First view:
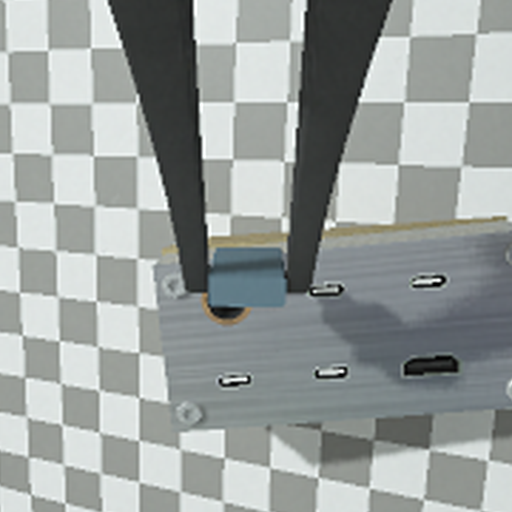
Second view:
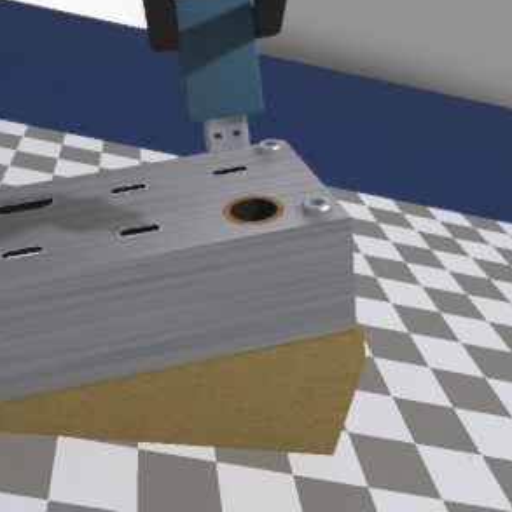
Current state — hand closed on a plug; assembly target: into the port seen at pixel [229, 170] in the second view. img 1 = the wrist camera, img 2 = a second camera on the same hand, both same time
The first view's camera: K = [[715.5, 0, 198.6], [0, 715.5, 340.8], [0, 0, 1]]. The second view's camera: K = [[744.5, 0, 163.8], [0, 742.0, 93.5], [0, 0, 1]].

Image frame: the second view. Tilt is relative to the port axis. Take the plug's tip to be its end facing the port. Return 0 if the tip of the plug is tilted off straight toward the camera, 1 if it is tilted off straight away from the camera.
0

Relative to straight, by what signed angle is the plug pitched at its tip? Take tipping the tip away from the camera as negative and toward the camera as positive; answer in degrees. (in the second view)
+8°

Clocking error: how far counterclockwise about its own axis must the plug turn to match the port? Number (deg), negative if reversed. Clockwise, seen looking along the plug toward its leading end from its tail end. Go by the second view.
6

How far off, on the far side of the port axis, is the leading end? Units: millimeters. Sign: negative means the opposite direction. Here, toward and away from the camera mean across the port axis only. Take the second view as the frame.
-37

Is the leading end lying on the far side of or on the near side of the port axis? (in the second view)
Near side
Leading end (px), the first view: [248, 252]
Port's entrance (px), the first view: [234, 380]
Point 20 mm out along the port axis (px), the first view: [232, 404]
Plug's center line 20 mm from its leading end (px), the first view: [247, 276]
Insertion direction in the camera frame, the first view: [0.08, -0.23, 0.97]
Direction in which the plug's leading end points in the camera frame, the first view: [0.07, -0.36, 0.93]
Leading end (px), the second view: [228, 149]
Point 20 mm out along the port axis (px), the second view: [222, 95]
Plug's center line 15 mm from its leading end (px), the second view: [219, 73]
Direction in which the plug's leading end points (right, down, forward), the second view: [0.13, 0.97, 0.18]
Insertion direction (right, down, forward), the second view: [0.12, 0.94, 0.32]
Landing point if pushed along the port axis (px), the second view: [238, 247]
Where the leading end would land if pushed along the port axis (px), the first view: [249, 243]

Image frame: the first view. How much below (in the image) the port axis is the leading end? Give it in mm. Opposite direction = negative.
-36

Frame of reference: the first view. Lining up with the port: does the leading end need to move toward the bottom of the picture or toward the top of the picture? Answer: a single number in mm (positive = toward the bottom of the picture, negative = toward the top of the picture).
36
